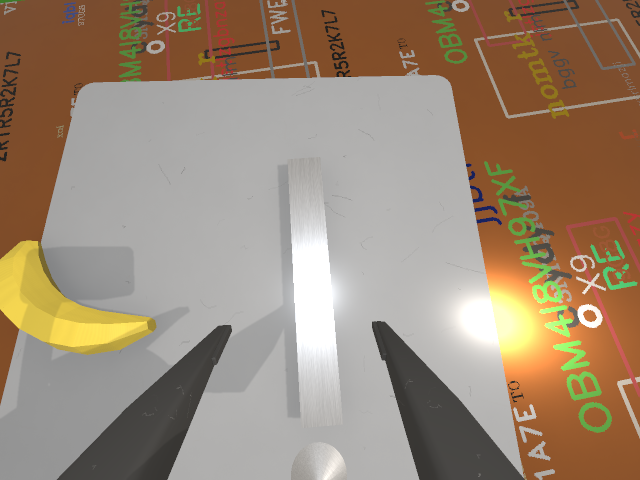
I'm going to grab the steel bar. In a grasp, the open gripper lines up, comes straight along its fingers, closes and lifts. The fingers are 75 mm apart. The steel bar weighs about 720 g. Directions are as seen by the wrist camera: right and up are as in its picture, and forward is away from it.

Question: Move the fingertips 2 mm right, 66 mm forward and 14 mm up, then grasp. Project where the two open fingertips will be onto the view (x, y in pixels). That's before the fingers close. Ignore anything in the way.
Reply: (263, 281) and (356, 278)

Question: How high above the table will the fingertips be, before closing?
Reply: 13 mm

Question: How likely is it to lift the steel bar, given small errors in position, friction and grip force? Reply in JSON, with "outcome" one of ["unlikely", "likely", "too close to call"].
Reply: {"outcome": "too close to call"}
